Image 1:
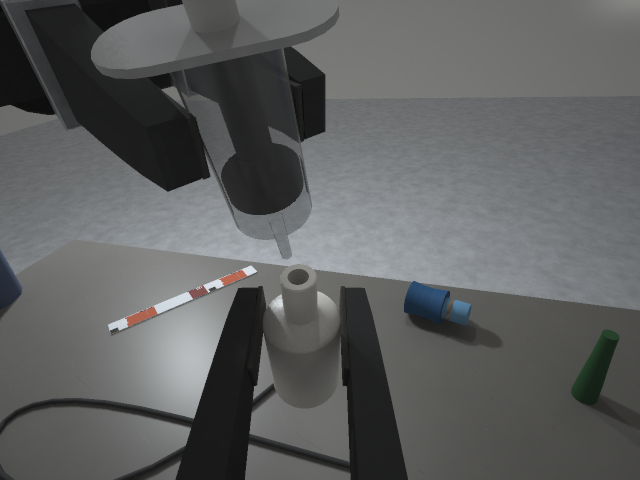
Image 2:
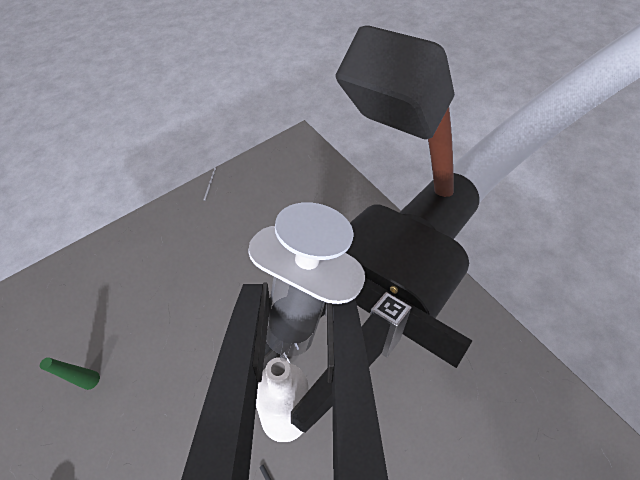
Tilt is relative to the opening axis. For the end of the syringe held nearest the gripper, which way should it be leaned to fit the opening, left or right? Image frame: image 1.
right
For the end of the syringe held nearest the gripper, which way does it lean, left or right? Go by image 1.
left
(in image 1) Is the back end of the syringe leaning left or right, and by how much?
Left, 6.6°
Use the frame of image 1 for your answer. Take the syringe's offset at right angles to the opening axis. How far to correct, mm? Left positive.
-2.9 mm
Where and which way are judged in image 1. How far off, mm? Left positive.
2.9 mm
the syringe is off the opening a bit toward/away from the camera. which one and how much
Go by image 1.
toward, 1.4 mm
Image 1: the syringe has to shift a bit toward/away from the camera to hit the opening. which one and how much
away, 1.4 mm
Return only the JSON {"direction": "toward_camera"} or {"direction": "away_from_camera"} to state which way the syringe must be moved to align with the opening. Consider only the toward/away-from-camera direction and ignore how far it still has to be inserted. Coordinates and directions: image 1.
{"direction": "away_from_camera"}
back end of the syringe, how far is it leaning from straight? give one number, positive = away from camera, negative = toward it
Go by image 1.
-8.1°
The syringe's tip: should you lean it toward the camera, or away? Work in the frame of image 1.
toward
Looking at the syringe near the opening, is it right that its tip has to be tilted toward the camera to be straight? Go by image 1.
Yes
